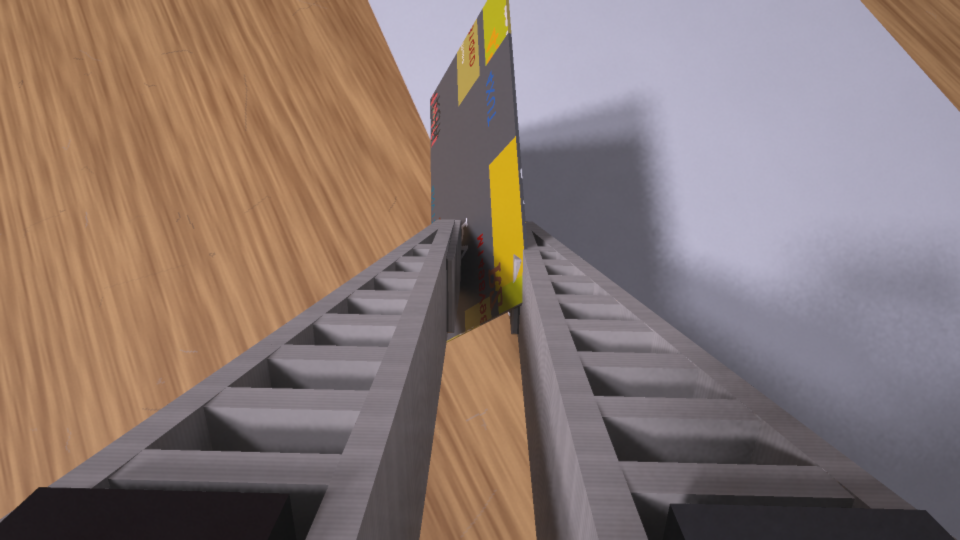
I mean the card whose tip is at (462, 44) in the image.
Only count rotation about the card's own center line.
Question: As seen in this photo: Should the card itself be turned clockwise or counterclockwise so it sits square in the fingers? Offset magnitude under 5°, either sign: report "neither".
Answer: Counterclockwise
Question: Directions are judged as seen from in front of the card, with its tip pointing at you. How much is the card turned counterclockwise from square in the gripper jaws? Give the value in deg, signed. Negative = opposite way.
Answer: 25
